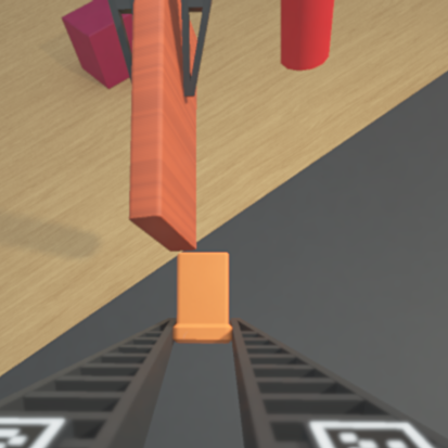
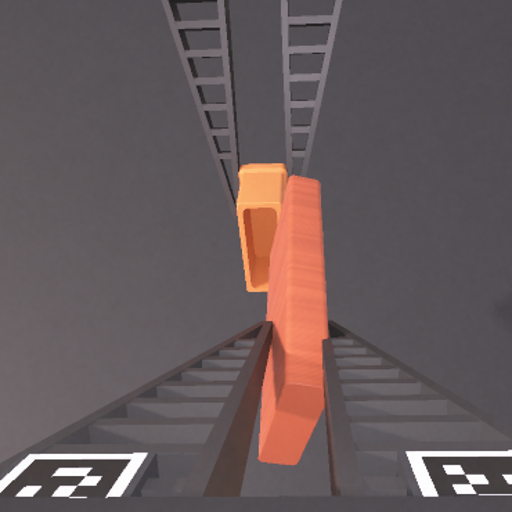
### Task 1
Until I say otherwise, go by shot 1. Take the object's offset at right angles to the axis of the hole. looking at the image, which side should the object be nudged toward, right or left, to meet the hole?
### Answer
right
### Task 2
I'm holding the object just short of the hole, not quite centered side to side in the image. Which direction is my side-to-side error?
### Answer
Leftward.
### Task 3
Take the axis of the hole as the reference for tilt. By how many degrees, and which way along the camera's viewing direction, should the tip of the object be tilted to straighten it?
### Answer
3° away from the camera
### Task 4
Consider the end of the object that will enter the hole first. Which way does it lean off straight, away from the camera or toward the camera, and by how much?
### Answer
Toward the camera, 3°
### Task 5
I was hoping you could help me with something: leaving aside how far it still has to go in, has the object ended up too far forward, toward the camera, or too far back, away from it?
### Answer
forward
